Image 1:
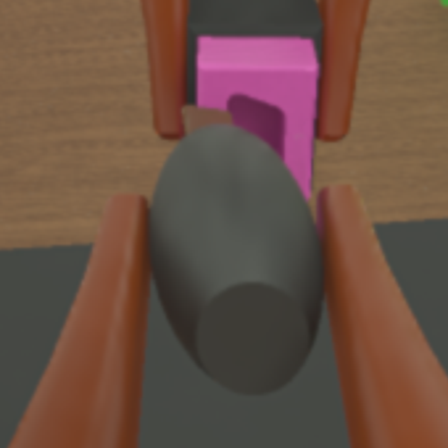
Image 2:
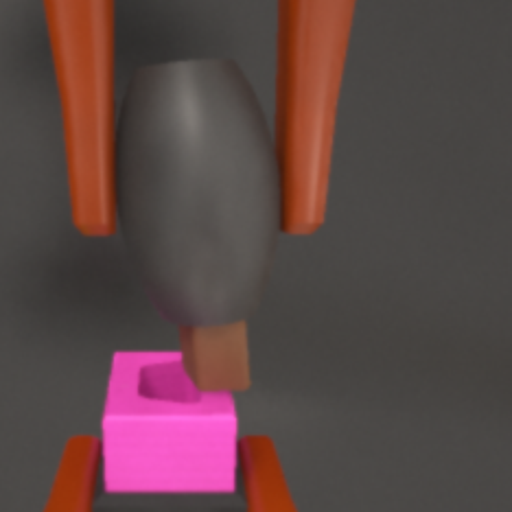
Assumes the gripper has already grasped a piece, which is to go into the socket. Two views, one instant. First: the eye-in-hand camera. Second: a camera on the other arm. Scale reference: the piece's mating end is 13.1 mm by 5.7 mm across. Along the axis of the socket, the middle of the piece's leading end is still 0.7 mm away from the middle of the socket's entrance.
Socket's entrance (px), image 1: (255, 146)
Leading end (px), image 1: (213, 145)
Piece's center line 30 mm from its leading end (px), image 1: (244, 299)
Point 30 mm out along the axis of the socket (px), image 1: (267, 289)
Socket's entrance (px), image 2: (169, 380)
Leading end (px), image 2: (213, 377)
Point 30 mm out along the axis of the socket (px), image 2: (169, 125)
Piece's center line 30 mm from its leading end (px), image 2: (189, 120)
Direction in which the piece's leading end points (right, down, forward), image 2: [0.10, 0.91, 0.41]
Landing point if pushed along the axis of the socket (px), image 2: (213, 382)
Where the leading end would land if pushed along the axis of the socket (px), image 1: (213, 142)
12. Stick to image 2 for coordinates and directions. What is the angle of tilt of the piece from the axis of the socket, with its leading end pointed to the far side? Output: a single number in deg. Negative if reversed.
-3
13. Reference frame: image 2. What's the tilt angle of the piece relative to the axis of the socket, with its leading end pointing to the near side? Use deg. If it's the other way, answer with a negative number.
3
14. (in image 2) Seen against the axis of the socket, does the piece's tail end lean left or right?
Left
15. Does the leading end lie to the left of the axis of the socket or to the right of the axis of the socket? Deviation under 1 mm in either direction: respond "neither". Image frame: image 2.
Right
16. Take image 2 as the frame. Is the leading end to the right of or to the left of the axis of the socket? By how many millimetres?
Right, 5 mm
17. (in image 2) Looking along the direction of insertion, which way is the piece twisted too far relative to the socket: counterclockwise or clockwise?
counterclockwise
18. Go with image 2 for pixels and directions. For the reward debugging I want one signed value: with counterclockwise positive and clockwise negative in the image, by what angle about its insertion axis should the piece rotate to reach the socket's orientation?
-11°
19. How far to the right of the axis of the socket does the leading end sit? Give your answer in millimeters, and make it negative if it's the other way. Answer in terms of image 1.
-5
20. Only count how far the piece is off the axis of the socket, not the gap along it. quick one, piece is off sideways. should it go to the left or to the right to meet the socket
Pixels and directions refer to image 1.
to the right
